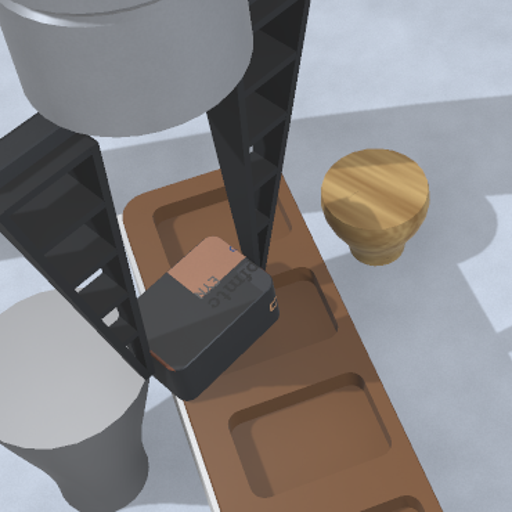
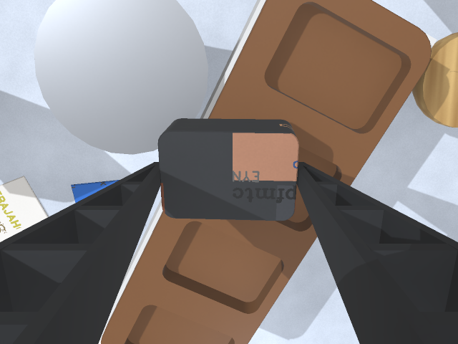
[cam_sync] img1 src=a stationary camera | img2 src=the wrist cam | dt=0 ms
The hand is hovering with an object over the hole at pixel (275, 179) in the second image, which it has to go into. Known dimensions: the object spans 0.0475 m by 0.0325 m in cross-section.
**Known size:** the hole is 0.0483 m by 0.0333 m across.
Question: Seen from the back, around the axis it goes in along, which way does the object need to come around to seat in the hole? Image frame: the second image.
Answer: Clockwise

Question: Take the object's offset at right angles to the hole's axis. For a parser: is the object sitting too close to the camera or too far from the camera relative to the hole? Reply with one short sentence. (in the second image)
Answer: It is too close to the camera.

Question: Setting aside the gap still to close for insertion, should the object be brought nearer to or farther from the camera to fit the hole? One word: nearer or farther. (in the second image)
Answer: farther

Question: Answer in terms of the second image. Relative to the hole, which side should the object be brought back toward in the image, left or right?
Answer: Right

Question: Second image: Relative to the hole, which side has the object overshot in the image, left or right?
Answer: Left

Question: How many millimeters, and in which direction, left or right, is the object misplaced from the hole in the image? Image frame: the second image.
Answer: 16.2 mm, left

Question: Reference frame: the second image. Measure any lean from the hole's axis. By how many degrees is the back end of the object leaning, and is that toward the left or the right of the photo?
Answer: 3°, toward the left.

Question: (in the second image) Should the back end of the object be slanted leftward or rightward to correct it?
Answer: It should be slanted rightward.
